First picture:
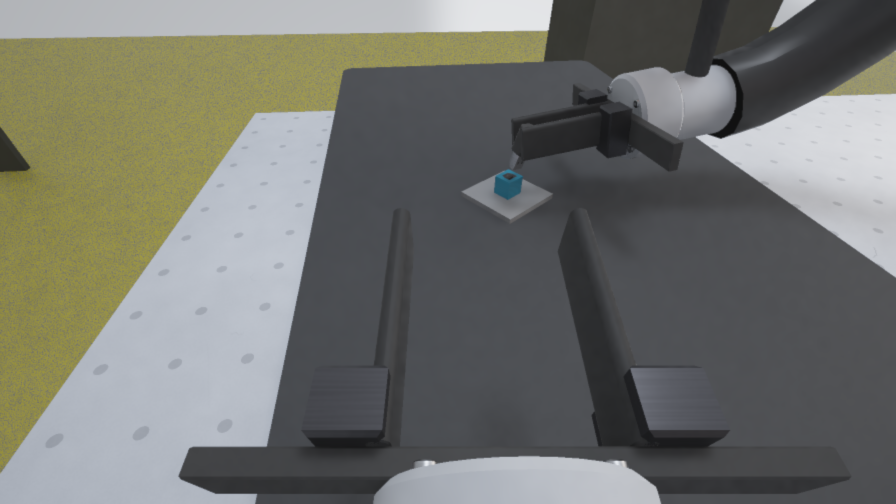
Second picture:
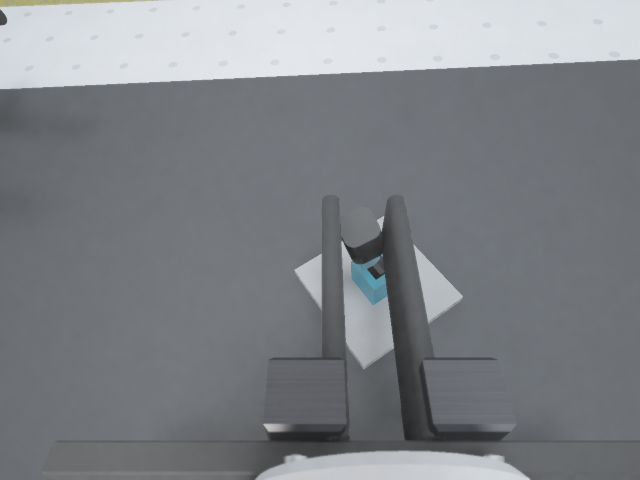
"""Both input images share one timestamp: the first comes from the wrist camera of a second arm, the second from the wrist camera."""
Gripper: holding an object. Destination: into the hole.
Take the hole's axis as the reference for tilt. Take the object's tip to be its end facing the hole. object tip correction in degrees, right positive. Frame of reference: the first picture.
14.7

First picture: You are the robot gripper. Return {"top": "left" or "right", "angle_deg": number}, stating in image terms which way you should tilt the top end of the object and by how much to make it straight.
{"top": "left", "angle_deg": 14.7}

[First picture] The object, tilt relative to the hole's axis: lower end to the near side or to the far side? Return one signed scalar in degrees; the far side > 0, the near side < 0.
+2.3

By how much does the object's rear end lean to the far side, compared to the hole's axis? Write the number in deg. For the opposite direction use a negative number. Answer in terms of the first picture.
-2.3

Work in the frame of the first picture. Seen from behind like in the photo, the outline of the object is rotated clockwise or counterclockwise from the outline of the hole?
clockwise

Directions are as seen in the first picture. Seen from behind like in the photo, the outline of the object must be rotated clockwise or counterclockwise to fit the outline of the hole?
counterclockwise

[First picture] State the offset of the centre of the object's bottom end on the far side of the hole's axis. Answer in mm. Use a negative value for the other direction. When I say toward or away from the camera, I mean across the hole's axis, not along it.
-3.3

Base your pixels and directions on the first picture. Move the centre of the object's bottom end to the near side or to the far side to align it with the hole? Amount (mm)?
far side, 3.3 mm
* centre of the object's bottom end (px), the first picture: (513, 166)
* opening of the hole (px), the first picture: (509, 176)
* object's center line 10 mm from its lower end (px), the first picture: (519, 154)
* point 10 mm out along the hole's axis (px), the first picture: (510, 163)
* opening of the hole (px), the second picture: (377, 266)
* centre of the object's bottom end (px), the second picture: (367, 256)
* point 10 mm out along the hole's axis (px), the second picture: (378, 252)
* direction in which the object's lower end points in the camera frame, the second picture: [0.19, 0.32, 0.93]
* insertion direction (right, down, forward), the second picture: [0.07, 0.53, 0.84]
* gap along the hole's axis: 9.6 mm
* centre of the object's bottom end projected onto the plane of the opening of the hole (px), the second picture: (366, 269)
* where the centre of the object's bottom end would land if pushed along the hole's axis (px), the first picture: (512, 178)
